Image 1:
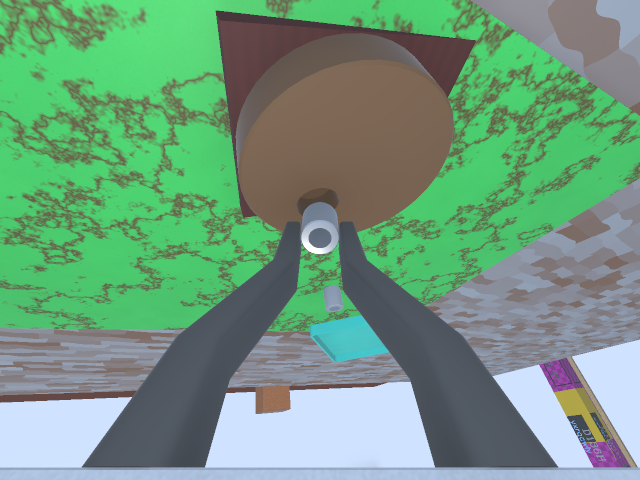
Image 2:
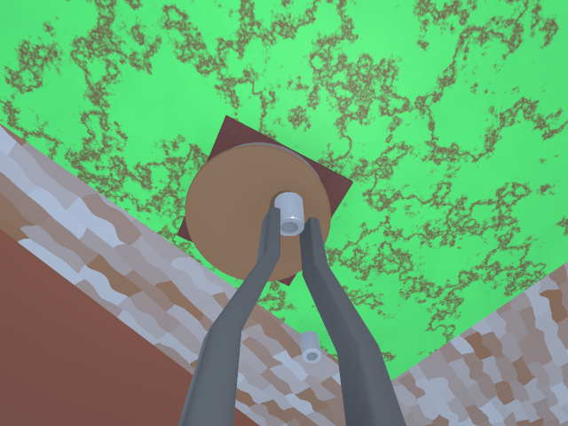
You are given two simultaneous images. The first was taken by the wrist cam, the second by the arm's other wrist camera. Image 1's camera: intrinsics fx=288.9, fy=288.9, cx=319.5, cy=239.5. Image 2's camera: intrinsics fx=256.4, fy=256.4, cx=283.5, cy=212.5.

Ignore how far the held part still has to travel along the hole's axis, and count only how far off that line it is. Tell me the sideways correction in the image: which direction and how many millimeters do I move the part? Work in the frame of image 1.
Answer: Right, 1 mm
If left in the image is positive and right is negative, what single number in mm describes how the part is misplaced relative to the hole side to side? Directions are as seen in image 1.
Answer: +1 mm
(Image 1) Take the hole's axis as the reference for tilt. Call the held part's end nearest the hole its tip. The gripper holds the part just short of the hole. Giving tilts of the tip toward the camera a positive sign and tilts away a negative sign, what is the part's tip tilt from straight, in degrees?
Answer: -28°
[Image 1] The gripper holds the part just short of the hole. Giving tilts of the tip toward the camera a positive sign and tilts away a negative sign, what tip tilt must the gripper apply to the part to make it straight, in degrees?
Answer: +28°
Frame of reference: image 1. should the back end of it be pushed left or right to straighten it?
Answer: right
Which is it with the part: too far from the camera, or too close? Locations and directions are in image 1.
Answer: Too far from the camera, 5 mm.
